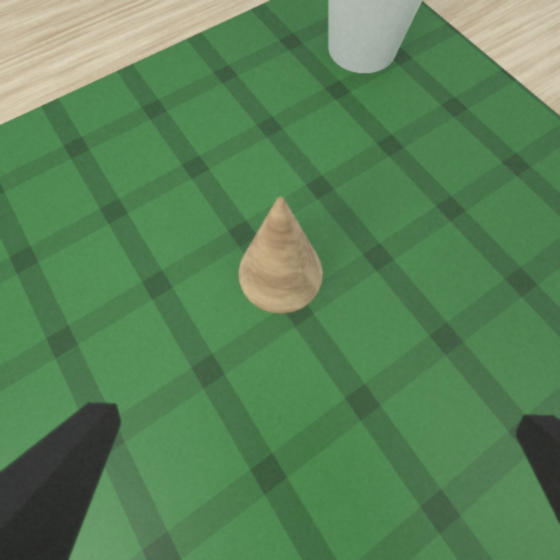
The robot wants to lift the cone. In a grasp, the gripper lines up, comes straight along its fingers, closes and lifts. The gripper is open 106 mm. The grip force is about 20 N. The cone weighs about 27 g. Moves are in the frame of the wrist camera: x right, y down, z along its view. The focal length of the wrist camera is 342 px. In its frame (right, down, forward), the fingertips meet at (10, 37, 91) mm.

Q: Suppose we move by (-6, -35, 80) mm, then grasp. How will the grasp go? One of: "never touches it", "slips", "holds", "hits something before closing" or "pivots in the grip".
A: slips
